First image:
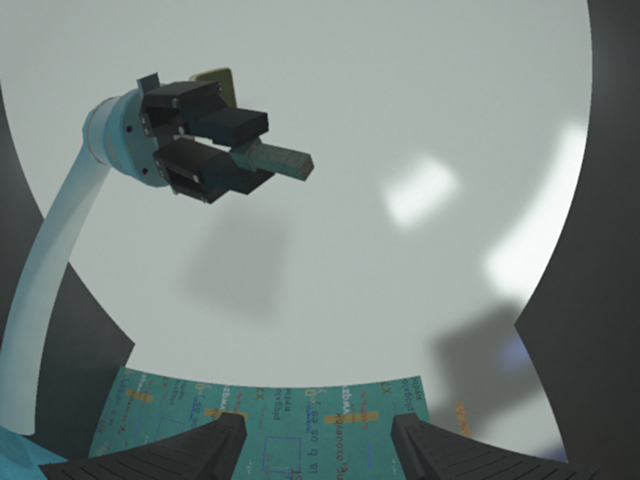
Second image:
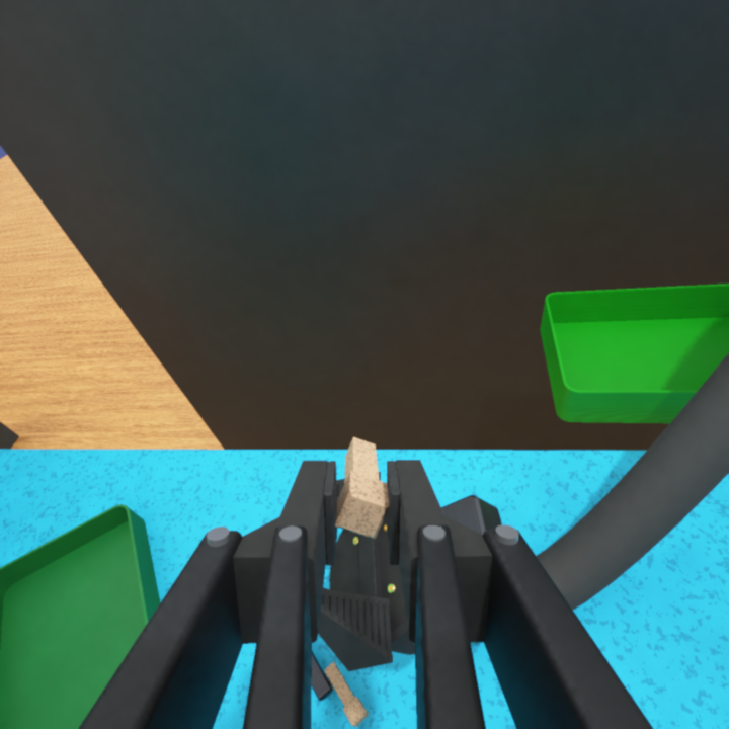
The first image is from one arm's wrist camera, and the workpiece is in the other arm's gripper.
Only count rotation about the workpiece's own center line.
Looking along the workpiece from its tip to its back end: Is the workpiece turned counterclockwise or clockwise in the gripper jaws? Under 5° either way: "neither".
counterclockwise
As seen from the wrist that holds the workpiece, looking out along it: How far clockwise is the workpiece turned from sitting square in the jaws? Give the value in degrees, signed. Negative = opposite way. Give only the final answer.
22
